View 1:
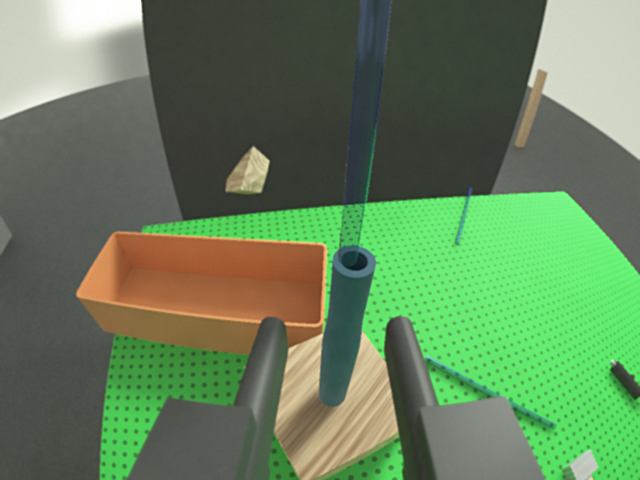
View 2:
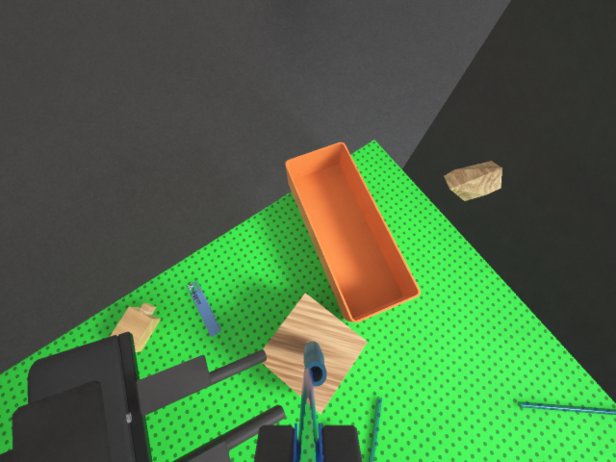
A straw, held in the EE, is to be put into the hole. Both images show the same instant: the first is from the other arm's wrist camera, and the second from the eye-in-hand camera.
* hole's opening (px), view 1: [354, 260]
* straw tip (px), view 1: [347, 259]
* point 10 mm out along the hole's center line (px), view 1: [357, 239]
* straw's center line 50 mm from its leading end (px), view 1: [364, 112]
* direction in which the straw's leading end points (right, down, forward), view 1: [-0.05, 0.73, 0.68]
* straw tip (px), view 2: [307, 373]
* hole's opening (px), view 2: [315, 373]
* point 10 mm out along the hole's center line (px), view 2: [316, 377]
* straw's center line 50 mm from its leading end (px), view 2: [307, 394]
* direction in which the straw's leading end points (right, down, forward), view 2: [0.00, 0.30, 0.95]
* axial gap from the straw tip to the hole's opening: 5.3 mm
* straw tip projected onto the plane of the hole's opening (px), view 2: [307, 372]
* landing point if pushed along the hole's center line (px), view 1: [345, 269]

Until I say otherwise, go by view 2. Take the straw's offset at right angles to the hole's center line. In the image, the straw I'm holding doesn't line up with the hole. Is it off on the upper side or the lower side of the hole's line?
upper

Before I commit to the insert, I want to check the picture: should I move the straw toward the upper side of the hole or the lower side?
Move it toward the lower side in the picture.

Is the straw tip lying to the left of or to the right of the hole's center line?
left

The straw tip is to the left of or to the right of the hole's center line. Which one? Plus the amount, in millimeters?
left, 5.4 mm
